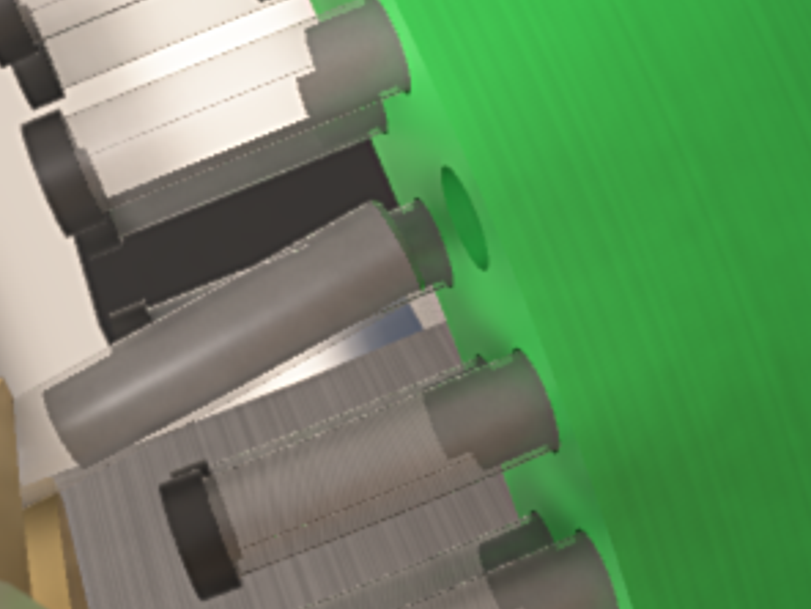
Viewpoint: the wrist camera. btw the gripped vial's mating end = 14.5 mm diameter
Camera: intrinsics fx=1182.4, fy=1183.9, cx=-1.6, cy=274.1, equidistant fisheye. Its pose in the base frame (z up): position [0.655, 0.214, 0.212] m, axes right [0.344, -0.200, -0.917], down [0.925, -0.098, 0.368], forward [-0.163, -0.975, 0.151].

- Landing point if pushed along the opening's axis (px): [469, 217]
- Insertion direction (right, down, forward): [0.92, -0.37, -0.15]
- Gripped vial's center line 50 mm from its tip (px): [80, 421]
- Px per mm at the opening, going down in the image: 7.3
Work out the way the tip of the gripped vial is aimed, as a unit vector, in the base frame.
[-0.12, 0.06, -0.99]
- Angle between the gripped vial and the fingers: 90°
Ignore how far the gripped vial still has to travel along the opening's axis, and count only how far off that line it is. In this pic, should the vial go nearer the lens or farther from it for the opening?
Farther
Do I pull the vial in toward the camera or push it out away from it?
Push it out away from the camera, 3.0 mm.
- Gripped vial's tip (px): [401, 245]
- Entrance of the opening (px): [464, 218]
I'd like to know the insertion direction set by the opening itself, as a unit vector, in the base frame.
[0.00, 0.00, -1.00]
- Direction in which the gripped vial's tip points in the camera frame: [0.85, -0.48, -0.19]
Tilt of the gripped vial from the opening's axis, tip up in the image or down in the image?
Up
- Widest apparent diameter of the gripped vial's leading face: 96 px
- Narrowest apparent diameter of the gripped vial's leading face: 11 px
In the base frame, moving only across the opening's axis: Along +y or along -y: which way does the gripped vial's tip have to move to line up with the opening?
-y
